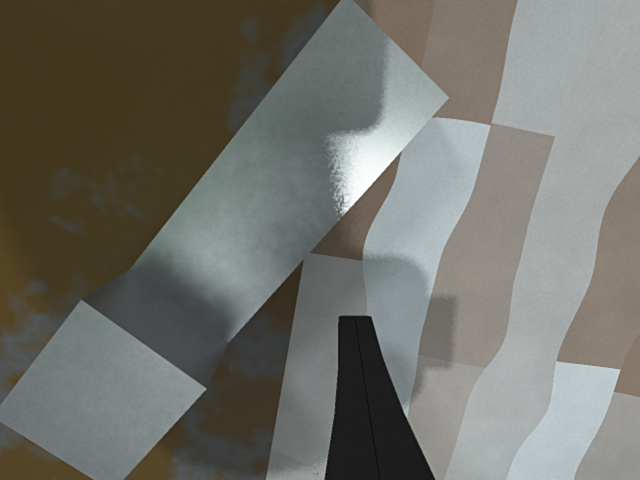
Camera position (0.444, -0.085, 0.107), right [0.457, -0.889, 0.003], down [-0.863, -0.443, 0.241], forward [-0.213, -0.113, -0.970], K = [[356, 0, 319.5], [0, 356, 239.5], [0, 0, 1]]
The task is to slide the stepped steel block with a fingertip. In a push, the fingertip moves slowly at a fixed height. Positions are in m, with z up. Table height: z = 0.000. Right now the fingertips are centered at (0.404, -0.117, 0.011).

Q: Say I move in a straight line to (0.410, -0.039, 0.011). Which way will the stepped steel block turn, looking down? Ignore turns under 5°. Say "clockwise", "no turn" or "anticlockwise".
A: anticlockwise

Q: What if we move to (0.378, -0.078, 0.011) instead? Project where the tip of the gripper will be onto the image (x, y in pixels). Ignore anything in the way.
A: (196, 344)

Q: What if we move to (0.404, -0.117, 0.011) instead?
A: (352, 325)
